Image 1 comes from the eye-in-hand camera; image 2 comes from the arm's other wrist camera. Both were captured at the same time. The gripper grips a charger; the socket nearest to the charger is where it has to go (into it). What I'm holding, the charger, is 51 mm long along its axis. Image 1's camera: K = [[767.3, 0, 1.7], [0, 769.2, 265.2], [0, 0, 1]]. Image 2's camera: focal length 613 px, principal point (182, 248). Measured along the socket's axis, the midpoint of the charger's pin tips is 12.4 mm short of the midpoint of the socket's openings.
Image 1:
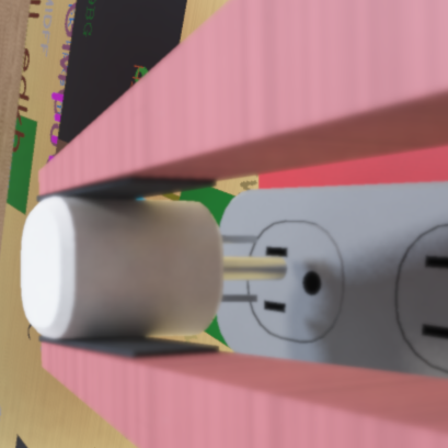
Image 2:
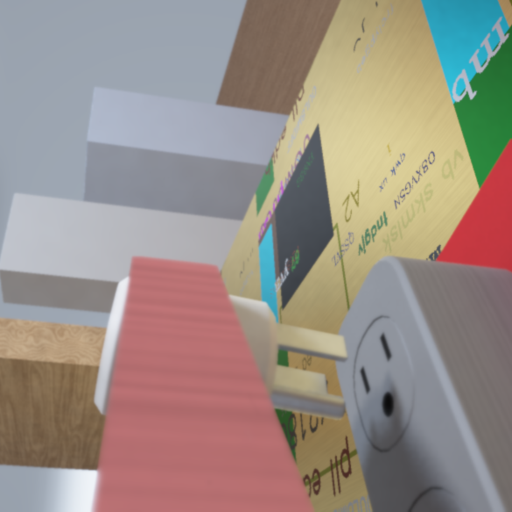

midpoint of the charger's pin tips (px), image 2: (338, 386)
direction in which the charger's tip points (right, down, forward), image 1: [0.96, 0.01, 0.28]
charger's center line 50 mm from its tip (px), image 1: (42, 267)
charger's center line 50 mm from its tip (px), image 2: (110, 342)
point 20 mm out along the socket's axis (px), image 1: (220, 282)

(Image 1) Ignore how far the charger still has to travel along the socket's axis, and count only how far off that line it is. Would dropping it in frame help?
Yes

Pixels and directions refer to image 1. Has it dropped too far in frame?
No

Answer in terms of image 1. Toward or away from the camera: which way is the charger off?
Toward the camera

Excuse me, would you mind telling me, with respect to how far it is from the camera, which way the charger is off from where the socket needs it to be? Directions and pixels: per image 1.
Too near the camera
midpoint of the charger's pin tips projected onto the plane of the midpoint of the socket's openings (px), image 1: (308, 268)

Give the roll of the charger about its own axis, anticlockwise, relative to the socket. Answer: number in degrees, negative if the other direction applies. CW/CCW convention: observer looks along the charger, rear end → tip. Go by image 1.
4
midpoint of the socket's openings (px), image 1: (291, 281)
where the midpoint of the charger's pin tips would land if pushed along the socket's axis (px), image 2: (392, 391)
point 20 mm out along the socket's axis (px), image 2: (296, 374)

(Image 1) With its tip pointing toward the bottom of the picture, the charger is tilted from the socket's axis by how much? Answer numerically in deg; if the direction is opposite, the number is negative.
1
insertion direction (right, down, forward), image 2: [0.98, 0.11, 0.13]
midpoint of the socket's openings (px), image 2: (380, 382)

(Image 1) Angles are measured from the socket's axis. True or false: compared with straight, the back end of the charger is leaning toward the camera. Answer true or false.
false
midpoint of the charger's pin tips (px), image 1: (264, 268)

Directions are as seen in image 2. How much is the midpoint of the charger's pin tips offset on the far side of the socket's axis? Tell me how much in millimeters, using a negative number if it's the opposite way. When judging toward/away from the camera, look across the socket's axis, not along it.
-5

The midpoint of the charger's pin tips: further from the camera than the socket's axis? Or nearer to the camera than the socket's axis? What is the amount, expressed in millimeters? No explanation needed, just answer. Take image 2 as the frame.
nearer, 5 mm
